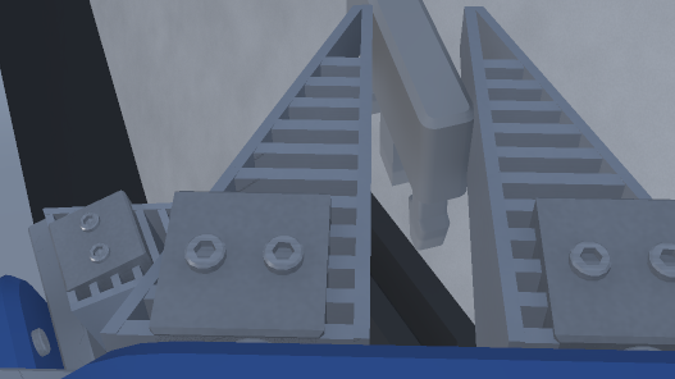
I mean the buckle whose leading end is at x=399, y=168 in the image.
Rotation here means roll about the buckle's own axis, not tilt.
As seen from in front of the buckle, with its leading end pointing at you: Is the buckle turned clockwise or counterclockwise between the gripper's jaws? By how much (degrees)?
17° clockwise
